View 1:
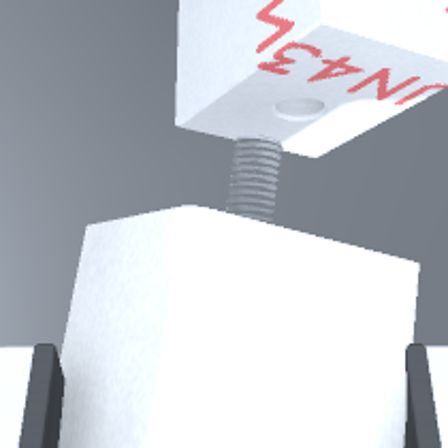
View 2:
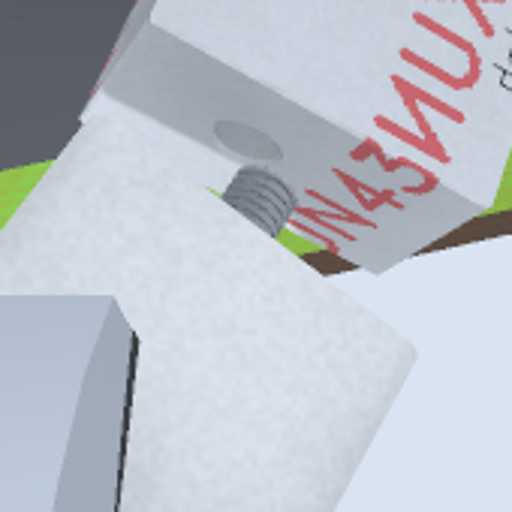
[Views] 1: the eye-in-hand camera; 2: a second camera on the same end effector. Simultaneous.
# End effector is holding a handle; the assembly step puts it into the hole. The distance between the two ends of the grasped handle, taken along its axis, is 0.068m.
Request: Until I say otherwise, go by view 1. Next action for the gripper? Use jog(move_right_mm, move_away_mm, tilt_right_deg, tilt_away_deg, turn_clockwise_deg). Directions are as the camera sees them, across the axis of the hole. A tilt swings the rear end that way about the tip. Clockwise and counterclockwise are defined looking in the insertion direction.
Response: jog(5.2, 5.7, 9, -7, 0)
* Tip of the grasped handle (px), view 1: (259, 141)
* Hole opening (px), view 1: (300, 109)
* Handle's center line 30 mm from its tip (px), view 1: (222, 401)
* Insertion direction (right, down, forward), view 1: [0.00, -0.87, 0.49]
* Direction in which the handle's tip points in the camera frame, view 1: [0.15, -0.92, 0.37]
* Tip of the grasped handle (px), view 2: (268, 187)
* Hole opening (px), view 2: (245, 144)
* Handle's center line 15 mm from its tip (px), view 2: (181, 319)
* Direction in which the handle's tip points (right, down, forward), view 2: [0.41, -0.75, 0.52]
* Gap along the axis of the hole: 6.6 mm
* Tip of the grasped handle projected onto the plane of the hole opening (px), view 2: (293, 124)
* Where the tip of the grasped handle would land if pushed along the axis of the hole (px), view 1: (259, 92)
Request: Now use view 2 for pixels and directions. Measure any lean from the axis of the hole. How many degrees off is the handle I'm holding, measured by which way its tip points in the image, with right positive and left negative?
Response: 10°
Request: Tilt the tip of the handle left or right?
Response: Left
